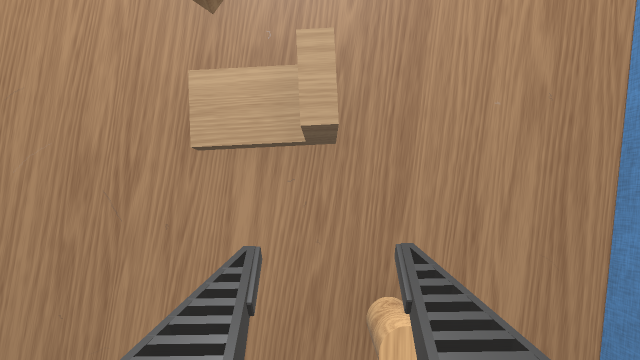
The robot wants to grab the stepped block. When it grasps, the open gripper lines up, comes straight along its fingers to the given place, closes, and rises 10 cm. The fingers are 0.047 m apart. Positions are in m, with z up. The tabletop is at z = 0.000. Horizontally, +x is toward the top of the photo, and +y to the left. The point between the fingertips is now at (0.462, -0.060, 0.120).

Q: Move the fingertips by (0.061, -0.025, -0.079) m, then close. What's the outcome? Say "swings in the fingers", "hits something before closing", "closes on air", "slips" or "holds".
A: hits something before closing
